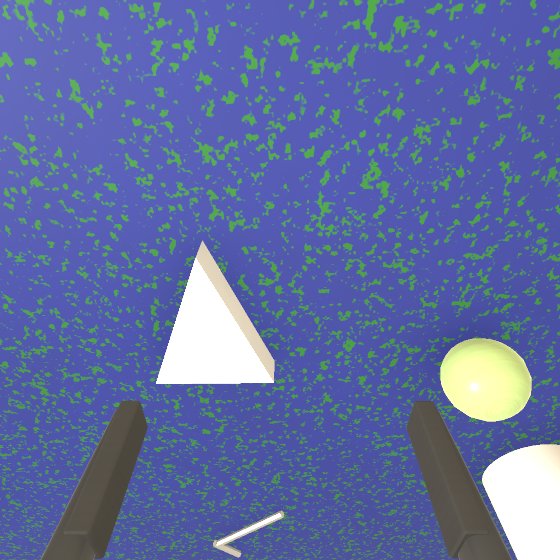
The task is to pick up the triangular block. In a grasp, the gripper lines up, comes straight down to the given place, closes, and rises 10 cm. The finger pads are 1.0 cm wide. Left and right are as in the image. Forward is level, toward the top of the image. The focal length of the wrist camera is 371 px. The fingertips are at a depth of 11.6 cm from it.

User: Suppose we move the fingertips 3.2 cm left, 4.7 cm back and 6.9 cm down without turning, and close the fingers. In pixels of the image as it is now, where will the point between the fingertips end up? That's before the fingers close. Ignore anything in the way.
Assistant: [218, 361]

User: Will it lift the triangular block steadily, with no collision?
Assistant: Yes

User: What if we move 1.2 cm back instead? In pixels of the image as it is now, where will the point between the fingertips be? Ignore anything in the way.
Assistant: [277, 438]

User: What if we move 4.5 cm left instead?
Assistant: [135, 414]

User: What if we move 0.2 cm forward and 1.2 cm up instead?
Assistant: [277, 443]
